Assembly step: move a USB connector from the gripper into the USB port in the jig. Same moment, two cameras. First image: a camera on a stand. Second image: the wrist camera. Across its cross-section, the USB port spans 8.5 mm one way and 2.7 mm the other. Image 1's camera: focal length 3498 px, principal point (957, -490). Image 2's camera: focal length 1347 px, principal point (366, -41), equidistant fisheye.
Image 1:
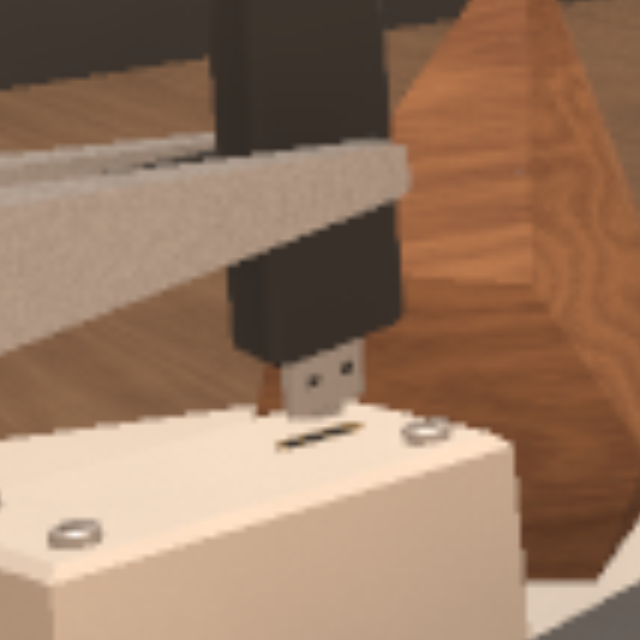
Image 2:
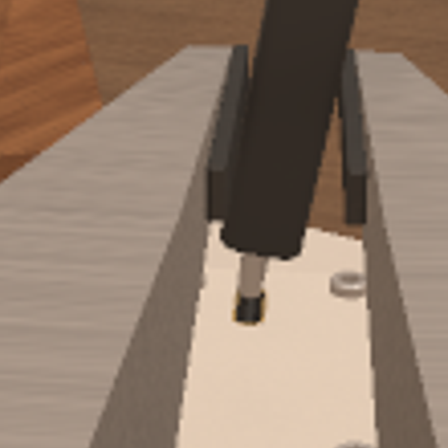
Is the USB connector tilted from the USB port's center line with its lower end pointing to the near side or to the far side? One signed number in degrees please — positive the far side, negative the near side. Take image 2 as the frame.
6
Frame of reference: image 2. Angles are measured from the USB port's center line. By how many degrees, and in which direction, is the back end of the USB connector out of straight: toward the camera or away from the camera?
6°, toward the camera
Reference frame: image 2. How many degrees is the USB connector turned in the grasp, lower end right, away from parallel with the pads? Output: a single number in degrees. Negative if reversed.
-10
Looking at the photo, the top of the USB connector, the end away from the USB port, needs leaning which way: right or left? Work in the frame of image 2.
left
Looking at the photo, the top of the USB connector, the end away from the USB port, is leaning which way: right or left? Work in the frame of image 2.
right
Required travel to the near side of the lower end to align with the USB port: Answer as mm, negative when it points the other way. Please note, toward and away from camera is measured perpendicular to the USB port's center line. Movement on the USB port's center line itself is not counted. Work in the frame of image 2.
0.9
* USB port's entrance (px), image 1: (319, 436)
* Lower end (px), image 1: (324, 404)
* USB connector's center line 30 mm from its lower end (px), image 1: (301, 95)
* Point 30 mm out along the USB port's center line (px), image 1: (292, 110)
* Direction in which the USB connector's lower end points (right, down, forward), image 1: [0.04, 0.98, 0.19]
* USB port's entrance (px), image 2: (250, 306)
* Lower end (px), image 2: (250, 279)
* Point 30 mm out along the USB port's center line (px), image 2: (254, 28)
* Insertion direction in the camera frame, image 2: [-0.04, 0.98, 0.19]
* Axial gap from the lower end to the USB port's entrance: 2.7 mm
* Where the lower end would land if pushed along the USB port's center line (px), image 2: (249, 302)
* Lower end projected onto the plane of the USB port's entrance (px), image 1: (327, 433)
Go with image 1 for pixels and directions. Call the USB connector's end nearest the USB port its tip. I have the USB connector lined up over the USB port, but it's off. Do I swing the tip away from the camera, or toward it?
Toward the camera.
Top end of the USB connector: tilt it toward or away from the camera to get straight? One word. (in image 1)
away
